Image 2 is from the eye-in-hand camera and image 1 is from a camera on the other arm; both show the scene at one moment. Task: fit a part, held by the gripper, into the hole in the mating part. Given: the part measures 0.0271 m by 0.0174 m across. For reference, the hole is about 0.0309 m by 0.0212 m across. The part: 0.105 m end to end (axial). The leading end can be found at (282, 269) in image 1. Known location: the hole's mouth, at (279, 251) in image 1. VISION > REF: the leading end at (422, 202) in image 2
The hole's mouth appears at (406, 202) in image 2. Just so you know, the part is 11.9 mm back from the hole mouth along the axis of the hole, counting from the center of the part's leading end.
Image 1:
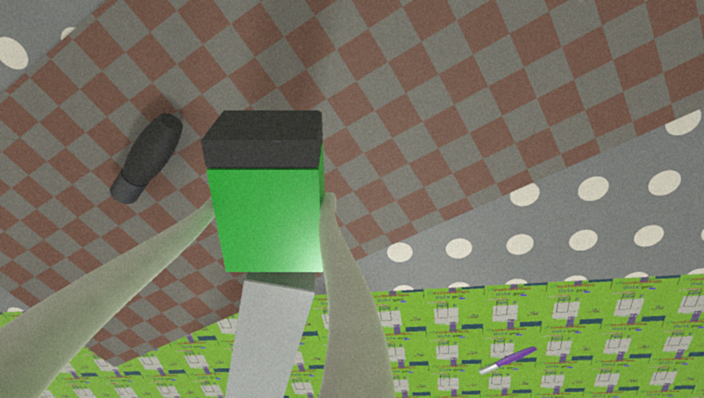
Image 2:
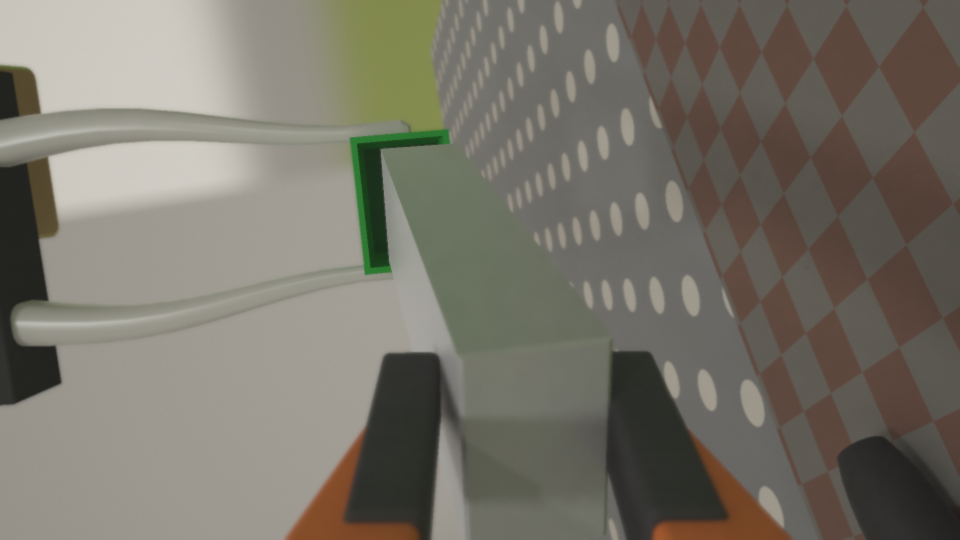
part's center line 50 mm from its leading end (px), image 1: (265, 346)
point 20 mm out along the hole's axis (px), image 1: (283, 291)
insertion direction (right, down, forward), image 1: [0.00, -0.86, -0.52]
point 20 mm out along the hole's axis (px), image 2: (407, 204)
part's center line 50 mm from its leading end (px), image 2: (457, 280)
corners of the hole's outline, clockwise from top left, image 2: (356, 143), (442, 135), (454, 259), (370, 268)
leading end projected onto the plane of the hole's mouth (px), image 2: (420, 201)
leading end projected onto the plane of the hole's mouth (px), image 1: (280, 245)

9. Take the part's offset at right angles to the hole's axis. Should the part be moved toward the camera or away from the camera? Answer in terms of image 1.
toward the camera

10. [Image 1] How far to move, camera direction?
3.4 mm toward the camera.

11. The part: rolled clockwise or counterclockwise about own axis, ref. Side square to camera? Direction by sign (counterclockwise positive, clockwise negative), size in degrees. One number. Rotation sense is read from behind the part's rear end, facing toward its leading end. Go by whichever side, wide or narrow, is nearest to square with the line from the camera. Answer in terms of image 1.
-3

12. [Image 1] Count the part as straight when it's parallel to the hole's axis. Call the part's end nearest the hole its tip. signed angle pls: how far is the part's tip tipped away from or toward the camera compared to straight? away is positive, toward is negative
-7°

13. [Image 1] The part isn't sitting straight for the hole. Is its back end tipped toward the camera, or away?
Away

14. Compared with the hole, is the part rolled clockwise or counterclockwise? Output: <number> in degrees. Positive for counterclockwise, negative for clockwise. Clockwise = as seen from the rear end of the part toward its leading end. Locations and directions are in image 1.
-1

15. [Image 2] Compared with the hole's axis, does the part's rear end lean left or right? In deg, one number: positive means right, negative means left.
5

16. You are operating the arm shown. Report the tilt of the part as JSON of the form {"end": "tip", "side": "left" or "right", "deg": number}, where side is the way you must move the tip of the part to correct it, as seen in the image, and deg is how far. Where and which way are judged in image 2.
{"end": "tip", "side": "right", "deg": 5}

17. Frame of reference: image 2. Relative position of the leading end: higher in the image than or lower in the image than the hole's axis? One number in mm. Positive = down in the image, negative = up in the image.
-0.2
